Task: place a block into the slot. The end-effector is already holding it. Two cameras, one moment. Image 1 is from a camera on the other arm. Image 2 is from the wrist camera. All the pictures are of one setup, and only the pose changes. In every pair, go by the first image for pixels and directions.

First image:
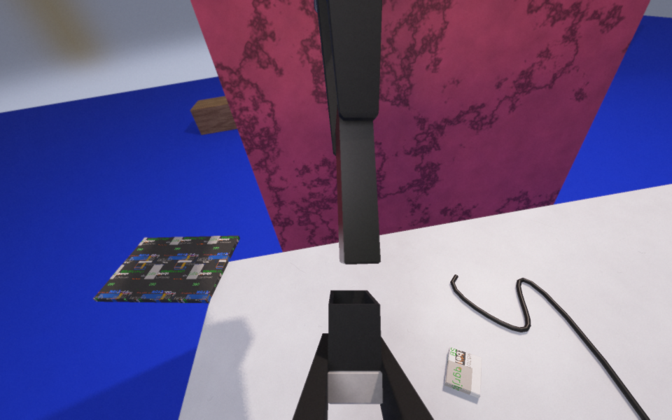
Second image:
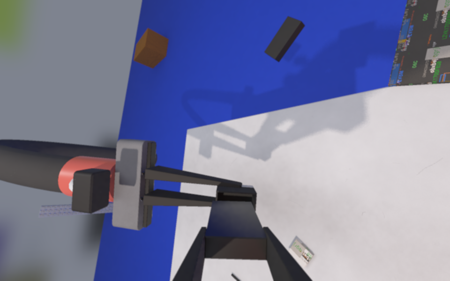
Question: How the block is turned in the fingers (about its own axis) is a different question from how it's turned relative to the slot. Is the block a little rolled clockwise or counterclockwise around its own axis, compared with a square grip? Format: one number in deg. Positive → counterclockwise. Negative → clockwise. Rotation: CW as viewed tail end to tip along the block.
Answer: -1.7
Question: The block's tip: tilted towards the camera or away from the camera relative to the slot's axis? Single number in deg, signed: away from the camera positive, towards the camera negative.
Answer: -0.4
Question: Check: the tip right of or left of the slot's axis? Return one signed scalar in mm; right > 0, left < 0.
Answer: 3
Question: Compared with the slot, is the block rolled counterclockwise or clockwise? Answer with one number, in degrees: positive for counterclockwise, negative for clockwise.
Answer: 2.0
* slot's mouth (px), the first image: (351, 296)

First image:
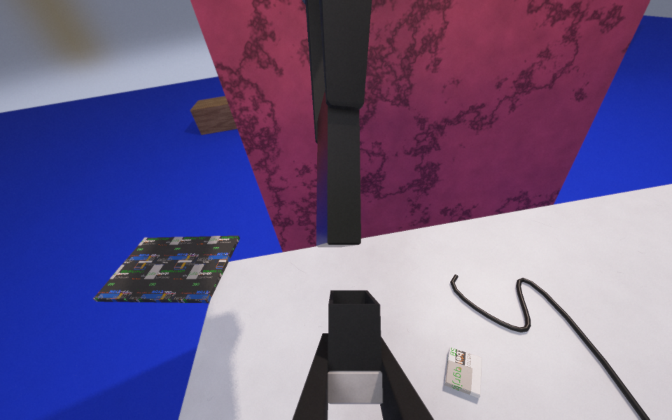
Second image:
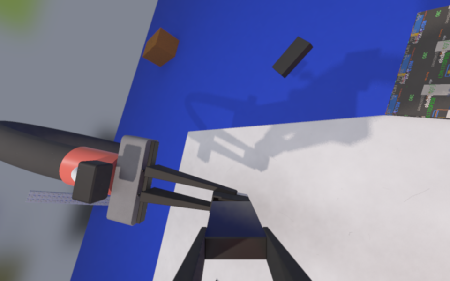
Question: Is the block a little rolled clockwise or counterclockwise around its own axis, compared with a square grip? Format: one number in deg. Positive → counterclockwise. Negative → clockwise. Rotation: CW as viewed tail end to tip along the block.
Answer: 0.0
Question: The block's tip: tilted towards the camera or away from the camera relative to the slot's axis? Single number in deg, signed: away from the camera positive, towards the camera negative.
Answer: 0.0
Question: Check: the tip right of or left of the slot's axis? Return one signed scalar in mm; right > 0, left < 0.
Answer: -7
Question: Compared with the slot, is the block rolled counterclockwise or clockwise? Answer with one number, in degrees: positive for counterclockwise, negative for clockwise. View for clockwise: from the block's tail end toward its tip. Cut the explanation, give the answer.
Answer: 10.4
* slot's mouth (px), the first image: (351, 296)

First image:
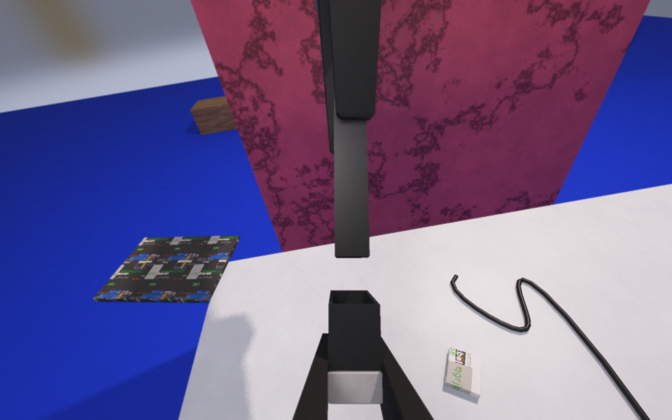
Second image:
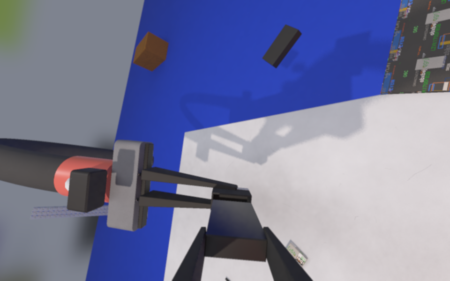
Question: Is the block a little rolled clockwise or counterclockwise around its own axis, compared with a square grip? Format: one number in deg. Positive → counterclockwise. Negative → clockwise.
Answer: -5.0
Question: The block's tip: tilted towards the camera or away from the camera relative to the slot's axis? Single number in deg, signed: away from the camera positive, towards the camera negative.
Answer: 0.2
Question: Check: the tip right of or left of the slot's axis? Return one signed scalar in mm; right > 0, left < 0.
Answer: 0
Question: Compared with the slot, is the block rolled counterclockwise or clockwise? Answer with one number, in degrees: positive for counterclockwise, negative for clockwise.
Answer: 0.0
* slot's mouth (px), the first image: (351, 296)

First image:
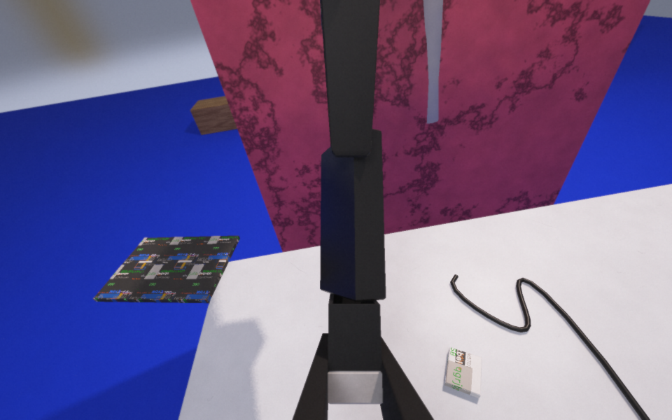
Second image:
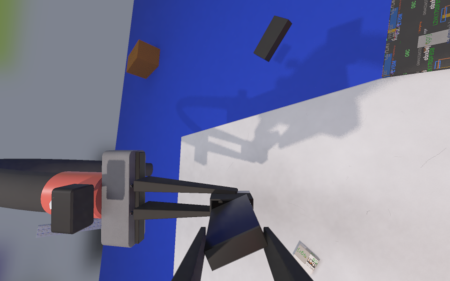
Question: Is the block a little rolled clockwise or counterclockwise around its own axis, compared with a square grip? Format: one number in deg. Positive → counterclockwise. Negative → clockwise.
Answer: 23.9
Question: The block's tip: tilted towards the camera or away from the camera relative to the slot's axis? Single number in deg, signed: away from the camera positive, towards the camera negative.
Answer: 0.0
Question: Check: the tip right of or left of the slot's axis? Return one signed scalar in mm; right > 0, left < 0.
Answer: -1
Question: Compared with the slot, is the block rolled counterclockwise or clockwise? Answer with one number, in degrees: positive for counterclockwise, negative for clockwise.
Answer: 23.9
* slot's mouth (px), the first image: (351, 296)

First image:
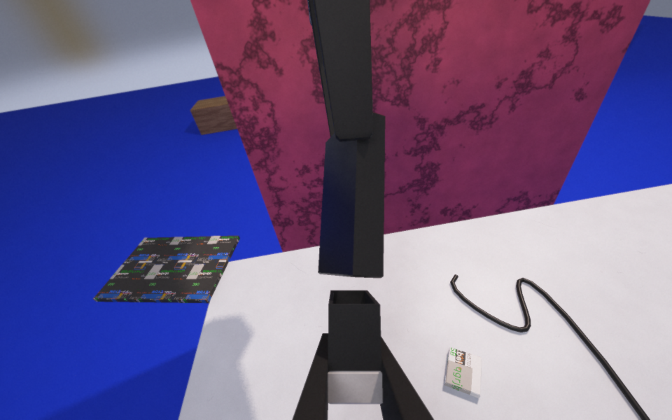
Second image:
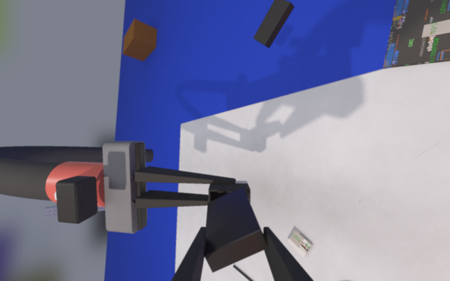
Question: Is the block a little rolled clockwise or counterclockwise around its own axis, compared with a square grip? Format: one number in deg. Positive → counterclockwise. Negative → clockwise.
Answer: 23.7
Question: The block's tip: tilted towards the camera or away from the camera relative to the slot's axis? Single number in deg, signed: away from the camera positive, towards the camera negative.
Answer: -3.1
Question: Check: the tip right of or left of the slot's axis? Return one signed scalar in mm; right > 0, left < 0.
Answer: -2
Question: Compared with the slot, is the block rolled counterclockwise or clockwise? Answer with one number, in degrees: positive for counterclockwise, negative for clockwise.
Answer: 23.8
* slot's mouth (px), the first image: (351, 296)
